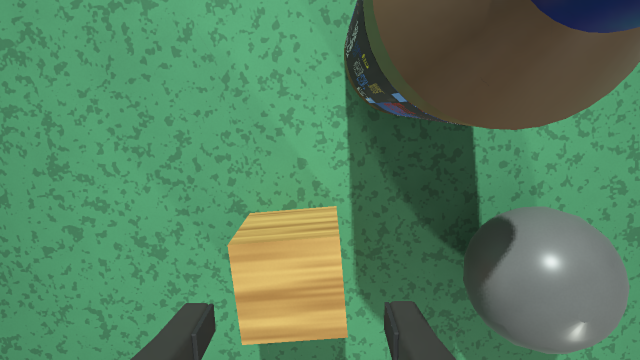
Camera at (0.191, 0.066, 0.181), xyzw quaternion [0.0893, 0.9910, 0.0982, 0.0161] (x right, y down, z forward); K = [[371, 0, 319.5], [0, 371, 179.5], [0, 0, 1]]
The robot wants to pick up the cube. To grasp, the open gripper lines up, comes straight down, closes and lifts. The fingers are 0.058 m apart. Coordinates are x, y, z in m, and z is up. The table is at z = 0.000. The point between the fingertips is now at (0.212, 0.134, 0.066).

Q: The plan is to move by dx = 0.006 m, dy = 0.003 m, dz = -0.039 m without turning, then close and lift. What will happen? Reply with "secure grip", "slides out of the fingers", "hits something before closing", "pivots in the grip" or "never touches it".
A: secure grip

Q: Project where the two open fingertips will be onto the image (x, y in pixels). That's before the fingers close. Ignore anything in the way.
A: (229, 276) and (359, 275)

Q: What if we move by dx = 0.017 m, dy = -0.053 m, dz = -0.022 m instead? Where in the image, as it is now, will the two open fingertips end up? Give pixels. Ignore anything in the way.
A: (157, 166) and (310, 163)

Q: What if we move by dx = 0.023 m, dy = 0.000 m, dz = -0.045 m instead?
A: (195, 270) and (319, 269)

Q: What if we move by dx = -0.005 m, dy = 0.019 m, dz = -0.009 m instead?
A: (245, 346) and (400, 345)

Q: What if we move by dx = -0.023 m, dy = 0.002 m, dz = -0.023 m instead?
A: (289, 280) and (434, 279)

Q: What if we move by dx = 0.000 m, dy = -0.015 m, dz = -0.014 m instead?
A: (216, 258) and (372, 256)

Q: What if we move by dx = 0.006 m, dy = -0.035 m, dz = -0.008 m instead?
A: (180, 216) and (347, 214)

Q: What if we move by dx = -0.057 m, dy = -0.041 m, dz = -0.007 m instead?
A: (358, 169) and (534, 166)

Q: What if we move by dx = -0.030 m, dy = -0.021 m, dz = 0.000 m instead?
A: (287, 246) and (464, 244)
